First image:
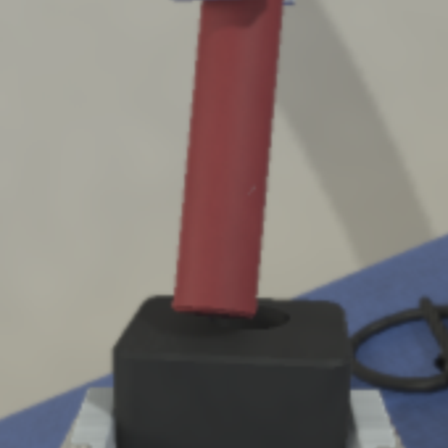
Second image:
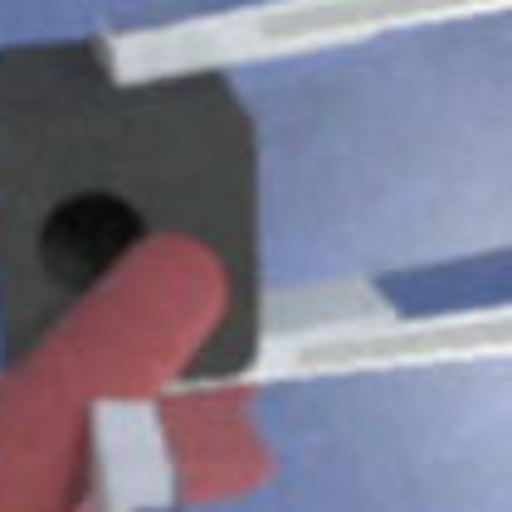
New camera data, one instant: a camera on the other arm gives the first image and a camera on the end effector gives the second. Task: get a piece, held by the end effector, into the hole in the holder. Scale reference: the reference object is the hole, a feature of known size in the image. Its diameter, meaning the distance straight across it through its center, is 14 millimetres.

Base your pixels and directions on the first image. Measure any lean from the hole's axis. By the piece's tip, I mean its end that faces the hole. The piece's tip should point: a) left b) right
b

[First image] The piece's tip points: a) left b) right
a

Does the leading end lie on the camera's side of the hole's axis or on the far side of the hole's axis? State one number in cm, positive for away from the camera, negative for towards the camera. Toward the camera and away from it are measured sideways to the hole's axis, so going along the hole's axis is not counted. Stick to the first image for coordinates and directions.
-0.87

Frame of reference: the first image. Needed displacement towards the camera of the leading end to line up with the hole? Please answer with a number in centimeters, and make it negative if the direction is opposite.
-0.87

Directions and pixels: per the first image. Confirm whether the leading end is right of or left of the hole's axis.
left

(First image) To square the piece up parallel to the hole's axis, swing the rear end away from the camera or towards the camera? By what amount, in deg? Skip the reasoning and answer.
21.6 degrees towards
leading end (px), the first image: (213, 315)
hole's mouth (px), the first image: (249, 316)
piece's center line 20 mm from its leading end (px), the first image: (225, 192)
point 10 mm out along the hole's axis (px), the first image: (250, 260)
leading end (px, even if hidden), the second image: (172, 285)
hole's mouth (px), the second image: (93, 244)
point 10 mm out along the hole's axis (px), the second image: (99, 272)
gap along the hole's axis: 0.30 cm
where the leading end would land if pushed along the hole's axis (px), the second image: (169, 276)
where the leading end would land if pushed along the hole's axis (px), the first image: (213, 332)

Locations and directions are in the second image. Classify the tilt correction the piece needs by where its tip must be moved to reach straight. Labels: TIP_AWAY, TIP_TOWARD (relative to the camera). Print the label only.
TIP_TOWARD

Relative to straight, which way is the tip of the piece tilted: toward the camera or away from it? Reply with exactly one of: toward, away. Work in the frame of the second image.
away

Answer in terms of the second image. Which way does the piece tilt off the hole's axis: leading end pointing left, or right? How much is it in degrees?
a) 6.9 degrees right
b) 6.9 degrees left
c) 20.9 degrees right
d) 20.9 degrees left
c
